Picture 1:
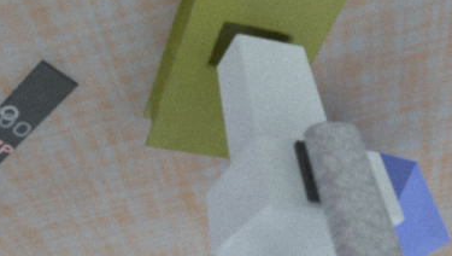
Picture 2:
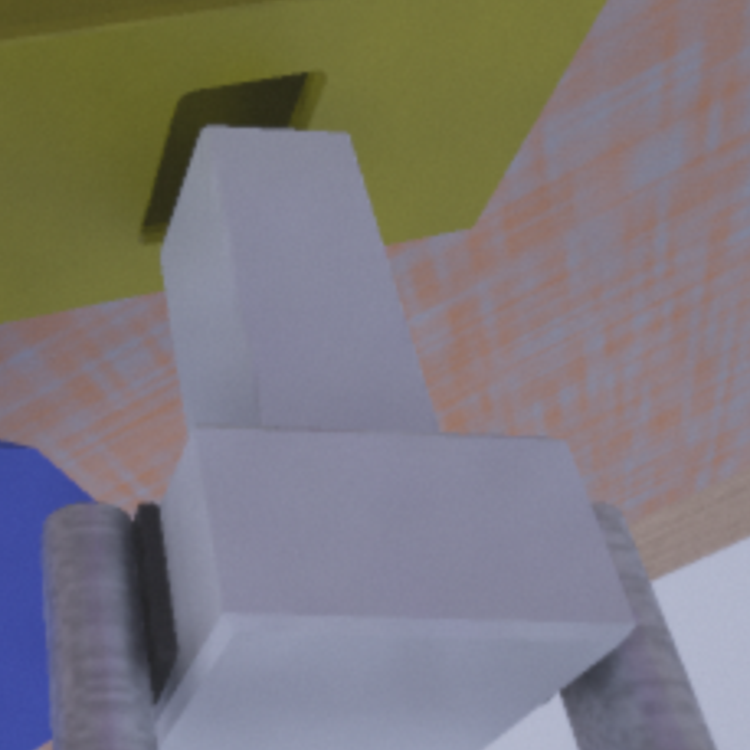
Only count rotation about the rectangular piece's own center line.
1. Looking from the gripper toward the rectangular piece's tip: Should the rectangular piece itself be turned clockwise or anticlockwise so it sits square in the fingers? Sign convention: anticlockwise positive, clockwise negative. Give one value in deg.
4

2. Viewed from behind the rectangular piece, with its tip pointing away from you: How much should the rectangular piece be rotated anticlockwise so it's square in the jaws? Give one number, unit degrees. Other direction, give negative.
4

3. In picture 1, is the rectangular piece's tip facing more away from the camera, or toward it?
away

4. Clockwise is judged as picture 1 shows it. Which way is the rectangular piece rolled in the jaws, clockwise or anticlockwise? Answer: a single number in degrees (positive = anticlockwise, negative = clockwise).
-4
